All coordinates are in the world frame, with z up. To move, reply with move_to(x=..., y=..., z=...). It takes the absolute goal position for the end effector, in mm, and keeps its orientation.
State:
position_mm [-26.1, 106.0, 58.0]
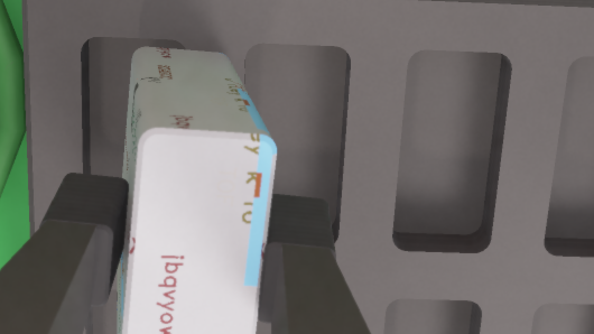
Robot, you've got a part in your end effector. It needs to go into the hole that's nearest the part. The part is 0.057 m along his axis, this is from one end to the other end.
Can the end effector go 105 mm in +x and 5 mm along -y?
move_to(x=78.9, y=101.0, z=58.0)
